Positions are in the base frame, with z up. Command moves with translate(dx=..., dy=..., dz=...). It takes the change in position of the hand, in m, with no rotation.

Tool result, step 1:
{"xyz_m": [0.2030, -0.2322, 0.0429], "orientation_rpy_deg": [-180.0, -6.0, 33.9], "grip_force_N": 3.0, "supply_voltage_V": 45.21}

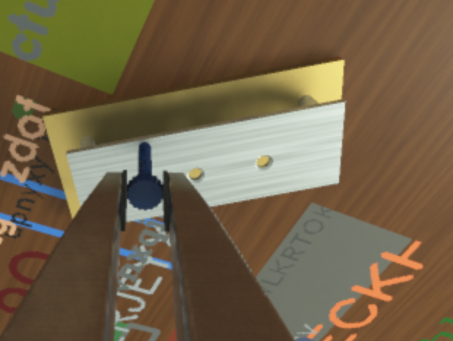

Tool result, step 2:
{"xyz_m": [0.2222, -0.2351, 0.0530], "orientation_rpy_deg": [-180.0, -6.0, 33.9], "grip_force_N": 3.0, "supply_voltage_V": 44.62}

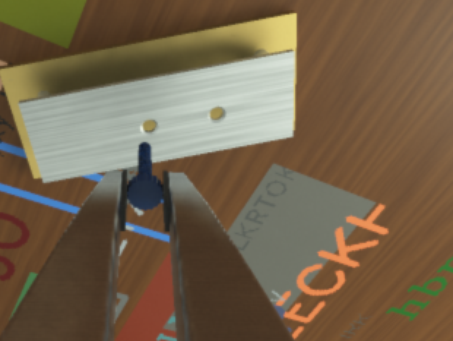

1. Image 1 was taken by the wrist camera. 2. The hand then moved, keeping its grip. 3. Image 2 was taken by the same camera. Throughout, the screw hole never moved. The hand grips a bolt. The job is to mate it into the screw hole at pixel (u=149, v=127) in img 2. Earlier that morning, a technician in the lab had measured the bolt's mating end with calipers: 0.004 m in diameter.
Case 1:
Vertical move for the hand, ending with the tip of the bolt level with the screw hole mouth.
translate(dx=0.0000, dy=0.0000, dz=-0.0116)
